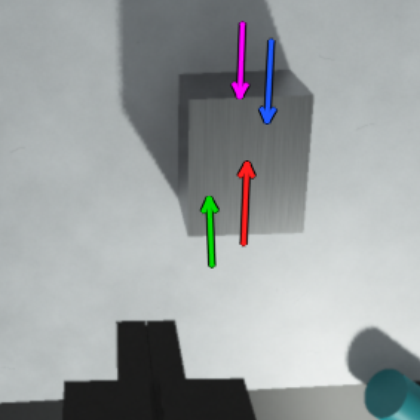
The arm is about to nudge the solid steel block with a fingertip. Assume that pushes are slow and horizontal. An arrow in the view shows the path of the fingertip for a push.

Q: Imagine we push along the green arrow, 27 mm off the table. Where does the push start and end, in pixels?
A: From (211, 265) to (209, 198)

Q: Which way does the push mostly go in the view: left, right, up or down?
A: up

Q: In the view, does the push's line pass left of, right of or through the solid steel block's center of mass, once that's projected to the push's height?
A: Left of it

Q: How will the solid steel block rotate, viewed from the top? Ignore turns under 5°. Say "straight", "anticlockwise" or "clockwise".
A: clockwise
